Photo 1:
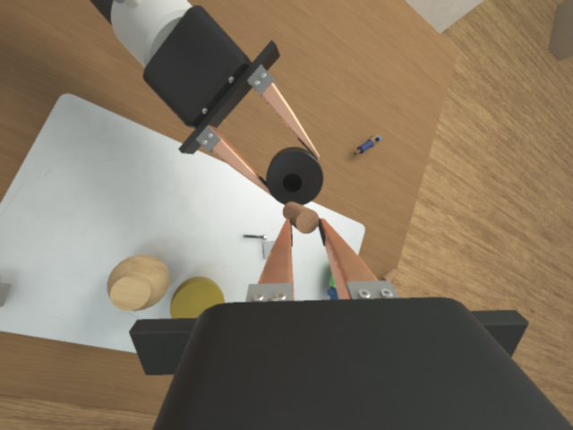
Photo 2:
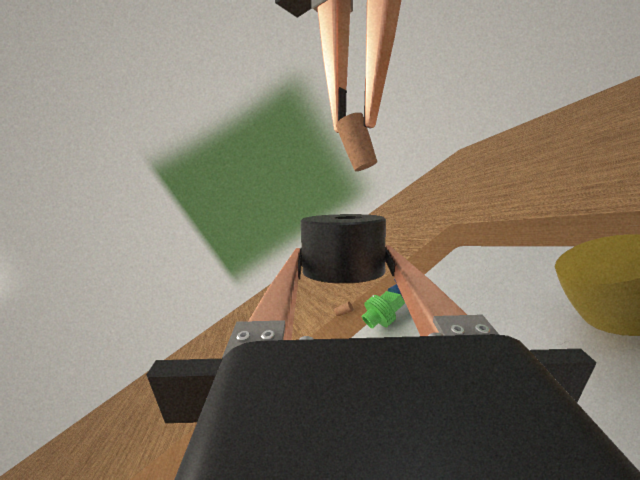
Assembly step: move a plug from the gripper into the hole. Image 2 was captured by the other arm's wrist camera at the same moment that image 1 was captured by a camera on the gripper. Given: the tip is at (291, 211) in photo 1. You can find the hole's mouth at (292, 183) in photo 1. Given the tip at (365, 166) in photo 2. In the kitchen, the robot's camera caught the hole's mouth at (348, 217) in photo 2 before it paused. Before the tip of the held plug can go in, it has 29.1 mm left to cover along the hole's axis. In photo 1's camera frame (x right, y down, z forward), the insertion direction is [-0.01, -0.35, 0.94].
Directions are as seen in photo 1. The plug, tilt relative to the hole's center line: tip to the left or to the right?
Left
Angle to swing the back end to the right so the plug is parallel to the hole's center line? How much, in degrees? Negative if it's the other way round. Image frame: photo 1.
-21
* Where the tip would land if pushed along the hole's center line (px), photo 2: (365, 215)
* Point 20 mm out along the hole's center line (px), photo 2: (348, 182)
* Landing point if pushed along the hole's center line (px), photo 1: (290, 199)
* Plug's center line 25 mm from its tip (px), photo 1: (305, 220)
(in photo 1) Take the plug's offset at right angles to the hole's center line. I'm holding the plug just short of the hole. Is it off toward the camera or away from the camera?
It's off away from the camera.
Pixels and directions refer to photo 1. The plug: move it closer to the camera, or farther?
Closer
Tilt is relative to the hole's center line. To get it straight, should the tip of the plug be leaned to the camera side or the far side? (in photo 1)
Lean it 3° to the camera side.
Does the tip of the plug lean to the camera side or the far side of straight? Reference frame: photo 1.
It leans to the far side, by 3°.
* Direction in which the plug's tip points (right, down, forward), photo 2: [0.33, 0.94, -0.03]
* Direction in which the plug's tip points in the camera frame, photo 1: [-0.36, -0.25, 0.90]
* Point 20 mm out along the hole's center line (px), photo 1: (293, 188)
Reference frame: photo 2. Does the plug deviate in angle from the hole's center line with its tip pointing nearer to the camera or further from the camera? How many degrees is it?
Nearer, 9°
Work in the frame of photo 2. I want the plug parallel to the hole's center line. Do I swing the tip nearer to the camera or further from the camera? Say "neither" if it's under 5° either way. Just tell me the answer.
Further
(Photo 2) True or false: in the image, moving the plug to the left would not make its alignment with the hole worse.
True
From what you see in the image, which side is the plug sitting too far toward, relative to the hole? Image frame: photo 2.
The right
